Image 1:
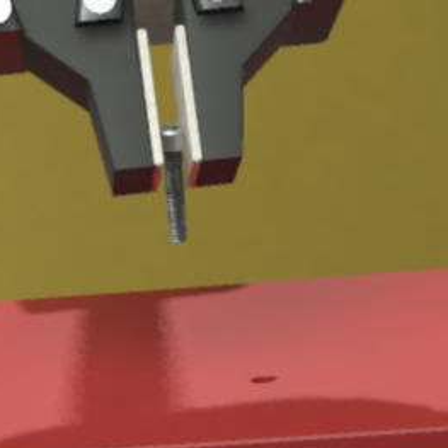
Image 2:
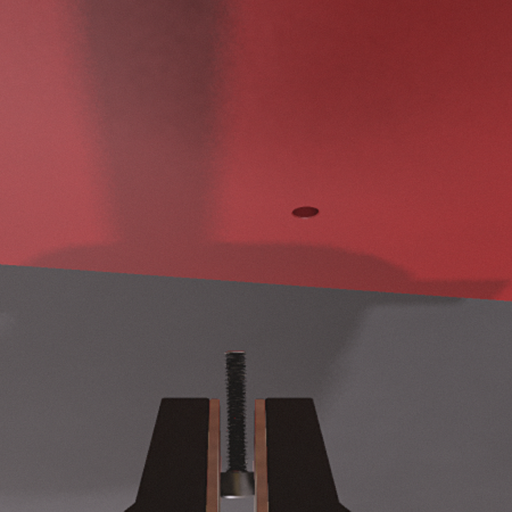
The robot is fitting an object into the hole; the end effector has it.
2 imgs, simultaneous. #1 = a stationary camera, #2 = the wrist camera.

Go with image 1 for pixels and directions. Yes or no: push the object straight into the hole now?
No. Swing the object's tail end 11° farther from the camera, pivoting on its tip. Move the object 11.0 mm right and 3.4 mm closer to the camera. Then push it straight in.
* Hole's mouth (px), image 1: (263, 379)
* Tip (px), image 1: (178, 239)
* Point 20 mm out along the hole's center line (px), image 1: (252, 253)
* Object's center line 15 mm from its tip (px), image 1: (172, 146)
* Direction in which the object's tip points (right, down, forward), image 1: [0.04, 0.89, 0.46]
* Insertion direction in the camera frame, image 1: [0.09, 0.95, 0.29]
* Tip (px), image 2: (235, 351)
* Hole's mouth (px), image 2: (305, 212)
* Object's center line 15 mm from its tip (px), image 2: (237, 472)
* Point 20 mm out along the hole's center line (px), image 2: (311, 342)
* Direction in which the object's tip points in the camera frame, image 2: [-0.02, -0.95, 0.32]
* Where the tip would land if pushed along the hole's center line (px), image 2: (235, 199)
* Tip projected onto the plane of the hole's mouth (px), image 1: (193, 380)
